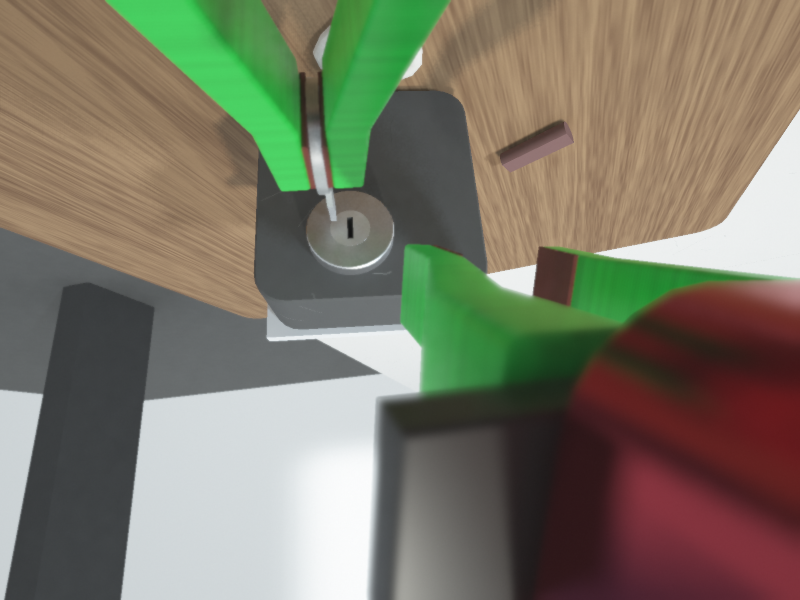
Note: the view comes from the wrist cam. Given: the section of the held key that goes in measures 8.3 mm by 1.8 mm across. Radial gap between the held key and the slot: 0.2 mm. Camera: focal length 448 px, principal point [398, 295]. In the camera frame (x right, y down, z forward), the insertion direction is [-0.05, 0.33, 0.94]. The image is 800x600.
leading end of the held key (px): [333, 217]
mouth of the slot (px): [350, 227]
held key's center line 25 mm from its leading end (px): [326, 179]
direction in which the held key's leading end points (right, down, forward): [-0.05, 0.30, 0.95]
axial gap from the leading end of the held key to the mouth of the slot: 3.0 mm
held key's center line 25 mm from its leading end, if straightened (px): [326, 176]
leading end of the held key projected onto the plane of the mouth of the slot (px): [334, 222]
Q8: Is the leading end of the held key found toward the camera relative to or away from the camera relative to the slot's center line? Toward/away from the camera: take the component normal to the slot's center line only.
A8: away
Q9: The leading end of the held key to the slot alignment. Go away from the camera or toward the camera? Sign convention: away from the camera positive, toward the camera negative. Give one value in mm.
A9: -3.1
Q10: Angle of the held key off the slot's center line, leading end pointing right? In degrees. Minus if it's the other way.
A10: 0
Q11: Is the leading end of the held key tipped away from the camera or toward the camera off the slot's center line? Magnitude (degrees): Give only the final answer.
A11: away, 2°
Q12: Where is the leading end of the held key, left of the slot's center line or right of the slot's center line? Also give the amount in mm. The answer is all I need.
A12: left, 5.3 mm
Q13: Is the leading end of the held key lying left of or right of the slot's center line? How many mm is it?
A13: left, 5.3 mm
